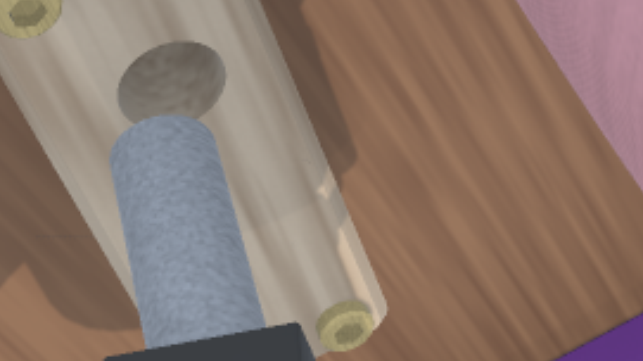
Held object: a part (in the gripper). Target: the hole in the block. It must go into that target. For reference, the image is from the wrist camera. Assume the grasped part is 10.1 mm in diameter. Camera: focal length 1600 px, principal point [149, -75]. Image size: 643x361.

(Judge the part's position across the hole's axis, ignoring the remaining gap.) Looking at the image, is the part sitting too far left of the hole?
Yes
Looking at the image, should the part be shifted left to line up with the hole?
No
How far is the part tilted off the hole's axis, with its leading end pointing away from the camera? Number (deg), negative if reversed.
-1
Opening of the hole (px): [172, 86]
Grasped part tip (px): [163, 154]
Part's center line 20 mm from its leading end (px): [203, 325]
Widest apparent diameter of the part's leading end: 108 px
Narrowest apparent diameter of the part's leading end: 75 px
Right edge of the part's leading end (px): [214, 137]
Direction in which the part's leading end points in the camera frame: [-0.16, -0.60, 0.78]
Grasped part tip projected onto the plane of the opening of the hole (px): [141, 100]
